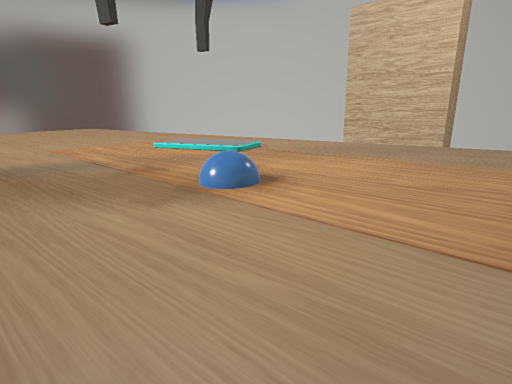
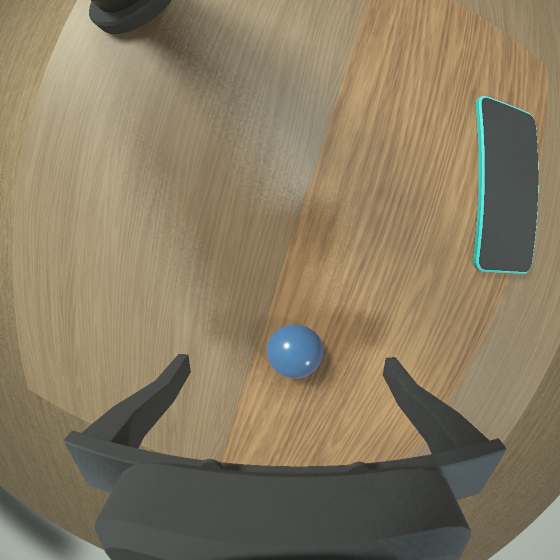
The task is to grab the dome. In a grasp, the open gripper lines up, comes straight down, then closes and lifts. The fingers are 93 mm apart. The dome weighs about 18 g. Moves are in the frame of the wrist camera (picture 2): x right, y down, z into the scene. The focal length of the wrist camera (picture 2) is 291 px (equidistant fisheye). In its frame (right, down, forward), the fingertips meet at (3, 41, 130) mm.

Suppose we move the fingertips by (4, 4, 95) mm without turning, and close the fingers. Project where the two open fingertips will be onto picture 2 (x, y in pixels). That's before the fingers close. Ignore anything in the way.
(229, 335) and (347, 336)

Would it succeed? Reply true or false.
false
